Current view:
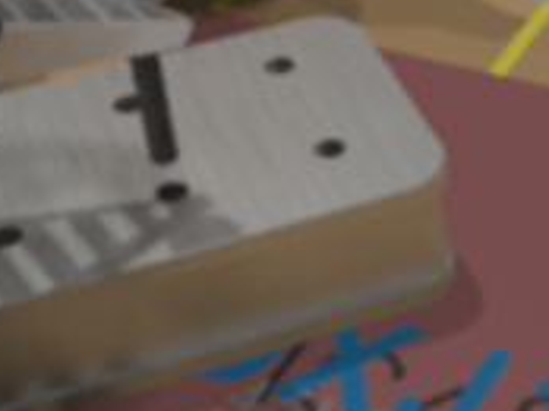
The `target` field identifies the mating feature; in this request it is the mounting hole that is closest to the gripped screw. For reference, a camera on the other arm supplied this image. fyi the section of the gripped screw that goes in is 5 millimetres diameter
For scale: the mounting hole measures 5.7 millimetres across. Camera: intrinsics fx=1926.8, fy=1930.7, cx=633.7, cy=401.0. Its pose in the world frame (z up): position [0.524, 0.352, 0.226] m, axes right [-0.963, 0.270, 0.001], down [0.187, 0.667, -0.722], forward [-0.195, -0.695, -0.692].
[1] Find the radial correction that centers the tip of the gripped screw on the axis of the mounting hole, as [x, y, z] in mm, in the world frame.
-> [0.0, -0.1, 0.0]
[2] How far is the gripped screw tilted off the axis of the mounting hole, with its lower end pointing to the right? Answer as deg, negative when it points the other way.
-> 0
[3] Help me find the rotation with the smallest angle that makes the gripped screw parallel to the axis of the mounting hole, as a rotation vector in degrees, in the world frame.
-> [0, 0, 0]
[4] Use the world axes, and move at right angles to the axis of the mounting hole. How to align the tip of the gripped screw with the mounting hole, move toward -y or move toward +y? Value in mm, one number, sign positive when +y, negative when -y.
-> 0
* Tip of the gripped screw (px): (164, 158)
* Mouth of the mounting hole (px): (172, 191)
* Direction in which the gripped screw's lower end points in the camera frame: [0.00, 0.72, 0.69]
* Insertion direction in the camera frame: [0.00, 0.72, 0.69]
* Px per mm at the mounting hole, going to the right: 6.1
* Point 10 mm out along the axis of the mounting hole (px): (162, 143)
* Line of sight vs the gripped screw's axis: 54 deg
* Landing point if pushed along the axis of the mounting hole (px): (171, 191)
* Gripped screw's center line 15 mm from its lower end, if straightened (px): (149, 82)
